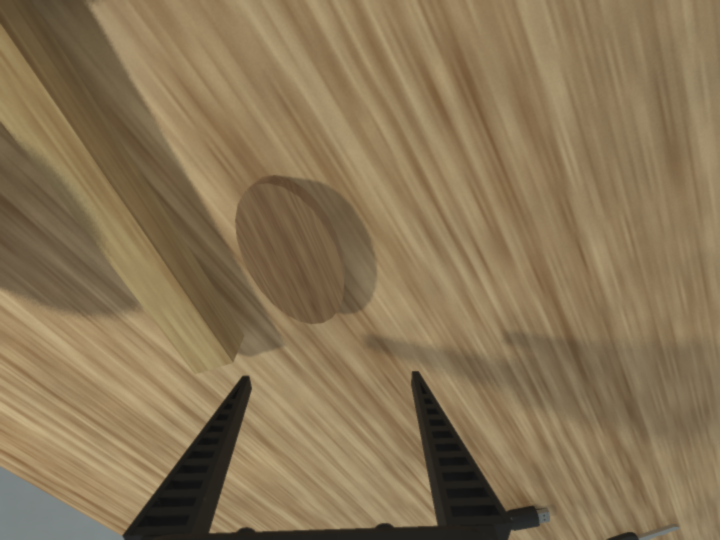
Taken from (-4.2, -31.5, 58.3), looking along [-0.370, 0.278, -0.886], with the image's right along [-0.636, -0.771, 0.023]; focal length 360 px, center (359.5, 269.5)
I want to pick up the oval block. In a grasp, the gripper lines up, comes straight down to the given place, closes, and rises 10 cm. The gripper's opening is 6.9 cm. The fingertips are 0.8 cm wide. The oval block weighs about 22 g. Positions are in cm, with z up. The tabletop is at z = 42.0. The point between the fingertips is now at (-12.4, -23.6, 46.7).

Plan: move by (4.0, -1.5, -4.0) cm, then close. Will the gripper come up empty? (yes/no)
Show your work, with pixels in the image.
Open fingertips: (229, 257) and (375, 254)
Their height above the table: 0.8 cm
Way in: clear.
The fingers overlap it by 0.7 cm from their tips.
Width at the pads: 4.4 cm
Once gripped, the pads press on it about 5° from head-on.
Weight: about 22 g
Center of mass: (294, 254), 0.1 cm horizontally from the middle of where it's gripped
The pads can hold that.
Answer: no

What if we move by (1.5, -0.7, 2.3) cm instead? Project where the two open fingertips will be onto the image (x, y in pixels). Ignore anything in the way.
(217, 396) and (412, 390)

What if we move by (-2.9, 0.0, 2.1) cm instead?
(291, 459) and (459, 454)

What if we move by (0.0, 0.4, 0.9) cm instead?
(238, 403) and (406, 398)

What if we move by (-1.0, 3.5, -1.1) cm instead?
(222, 411) and (362, 407)

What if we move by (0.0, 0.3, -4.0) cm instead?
(265, 328) and (395, 325)

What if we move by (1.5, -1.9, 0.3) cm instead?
(254, 343) and (430, 339)

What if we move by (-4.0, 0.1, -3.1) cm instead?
(317, 383) and (443, 379)

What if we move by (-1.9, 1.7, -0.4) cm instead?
(257, 416) and (403, 412)
